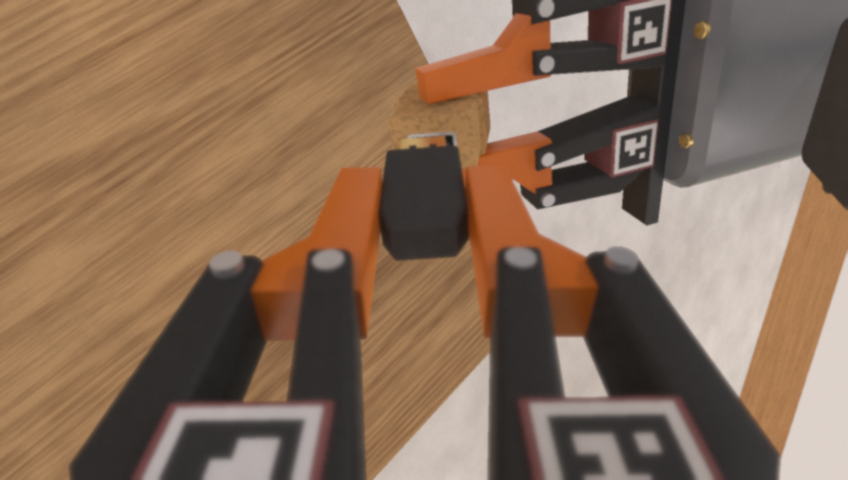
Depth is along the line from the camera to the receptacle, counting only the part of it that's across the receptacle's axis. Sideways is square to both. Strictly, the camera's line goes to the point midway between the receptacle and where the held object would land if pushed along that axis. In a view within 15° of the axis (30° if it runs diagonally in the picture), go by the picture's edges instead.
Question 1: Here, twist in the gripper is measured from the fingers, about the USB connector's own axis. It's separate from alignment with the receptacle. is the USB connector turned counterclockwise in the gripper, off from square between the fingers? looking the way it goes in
yes
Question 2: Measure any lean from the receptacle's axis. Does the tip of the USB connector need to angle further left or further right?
Further right
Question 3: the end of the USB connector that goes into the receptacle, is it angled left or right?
left
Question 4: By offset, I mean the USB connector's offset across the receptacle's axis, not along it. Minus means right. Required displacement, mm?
-2.2 mm
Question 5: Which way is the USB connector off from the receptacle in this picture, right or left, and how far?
Left, 2.2 mm
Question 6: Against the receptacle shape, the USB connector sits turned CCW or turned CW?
CW
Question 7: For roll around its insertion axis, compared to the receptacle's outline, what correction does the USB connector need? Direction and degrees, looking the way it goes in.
Counterclockwise 4°
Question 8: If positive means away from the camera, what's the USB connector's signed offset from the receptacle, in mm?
-1.9 mm
